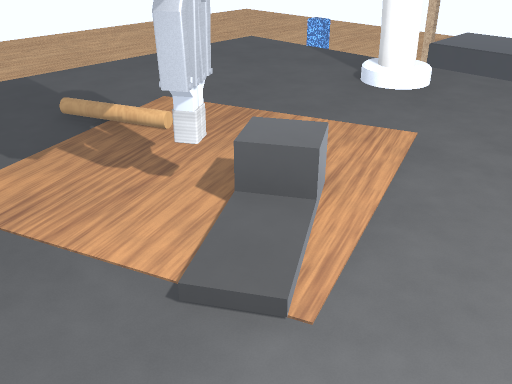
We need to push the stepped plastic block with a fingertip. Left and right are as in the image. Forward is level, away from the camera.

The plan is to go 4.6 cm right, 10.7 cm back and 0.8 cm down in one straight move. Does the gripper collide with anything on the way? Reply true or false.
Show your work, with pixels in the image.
Path of the gripper's tip: (190, 138) to (251, 218)
Height above the table: 3.7 cm to 2.9 cm
Nothing is in the way.
Answer: false
